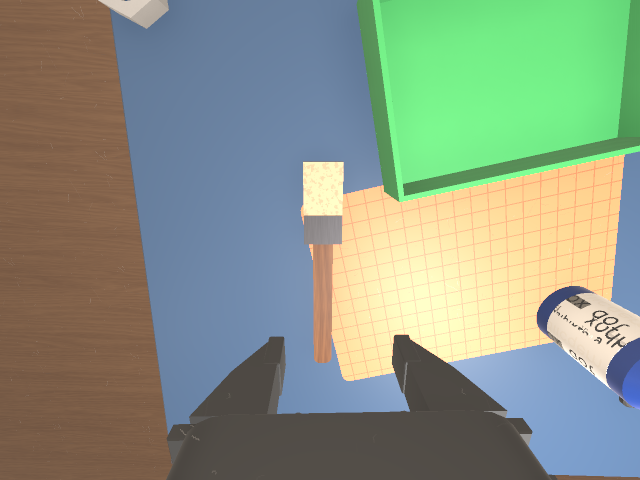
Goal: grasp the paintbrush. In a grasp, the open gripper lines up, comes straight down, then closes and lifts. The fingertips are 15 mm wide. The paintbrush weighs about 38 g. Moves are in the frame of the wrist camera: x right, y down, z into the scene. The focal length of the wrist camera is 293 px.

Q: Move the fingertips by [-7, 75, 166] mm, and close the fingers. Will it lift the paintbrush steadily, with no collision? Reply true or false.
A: false
